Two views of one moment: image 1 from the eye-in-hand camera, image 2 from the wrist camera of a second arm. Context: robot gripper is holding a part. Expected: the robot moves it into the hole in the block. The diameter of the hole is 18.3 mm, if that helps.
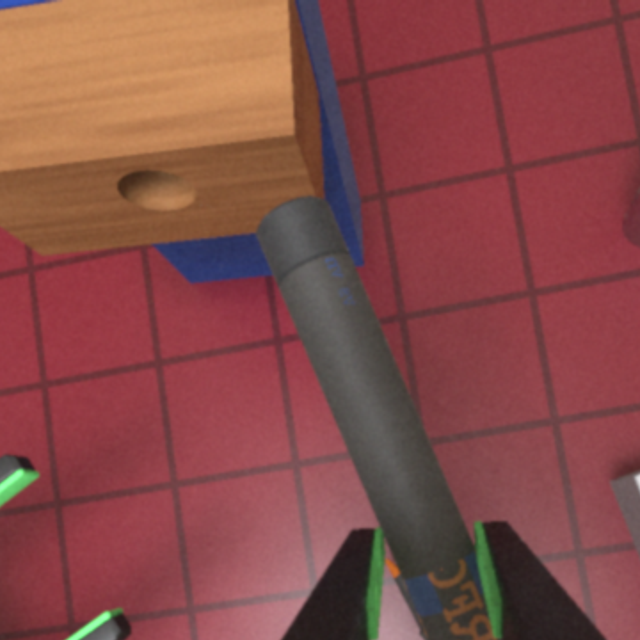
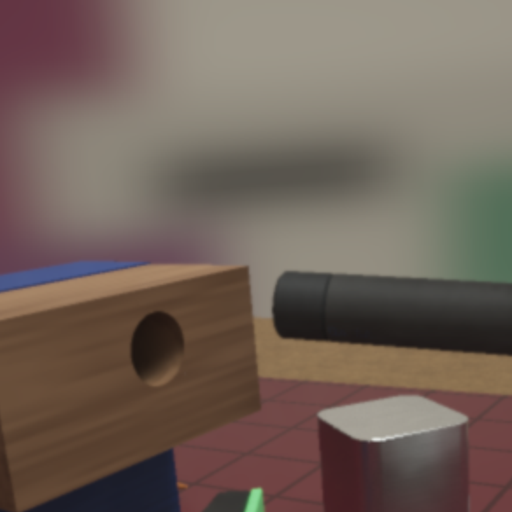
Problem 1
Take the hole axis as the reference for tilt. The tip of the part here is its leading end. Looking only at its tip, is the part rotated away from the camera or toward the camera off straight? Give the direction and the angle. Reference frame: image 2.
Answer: Toward the camera, 20°
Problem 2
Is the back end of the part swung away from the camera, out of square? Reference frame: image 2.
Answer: Yes
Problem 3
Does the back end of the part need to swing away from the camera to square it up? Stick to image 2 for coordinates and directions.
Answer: No
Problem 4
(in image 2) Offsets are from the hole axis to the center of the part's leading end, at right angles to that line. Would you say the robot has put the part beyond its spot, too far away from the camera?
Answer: Yes
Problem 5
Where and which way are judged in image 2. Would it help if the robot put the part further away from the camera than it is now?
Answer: No
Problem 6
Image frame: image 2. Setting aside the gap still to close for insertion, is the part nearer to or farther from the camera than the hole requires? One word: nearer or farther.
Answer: farther
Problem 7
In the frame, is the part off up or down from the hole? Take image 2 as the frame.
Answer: up
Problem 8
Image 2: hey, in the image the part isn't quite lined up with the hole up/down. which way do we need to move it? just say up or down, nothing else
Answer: down
